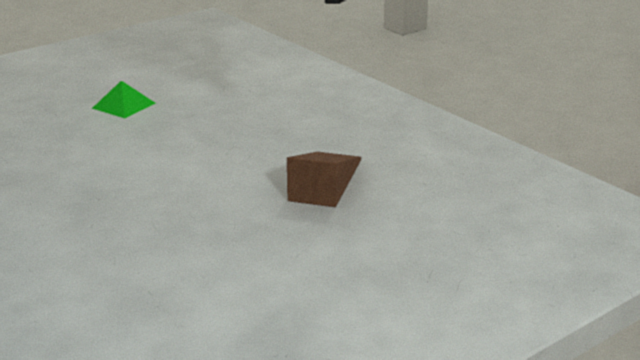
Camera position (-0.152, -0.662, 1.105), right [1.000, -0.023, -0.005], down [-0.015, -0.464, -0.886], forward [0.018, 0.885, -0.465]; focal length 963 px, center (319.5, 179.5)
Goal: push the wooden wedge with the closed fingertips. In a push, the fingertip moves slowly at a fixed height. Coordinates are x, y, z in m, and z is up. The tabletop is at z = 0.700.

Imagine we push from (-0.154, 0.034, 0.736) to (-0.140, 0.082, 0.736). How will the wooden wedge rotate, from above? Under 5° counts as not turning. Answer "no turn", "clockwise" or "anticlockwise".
no turn

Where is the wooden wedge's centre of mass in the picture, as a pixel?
(321, 172)
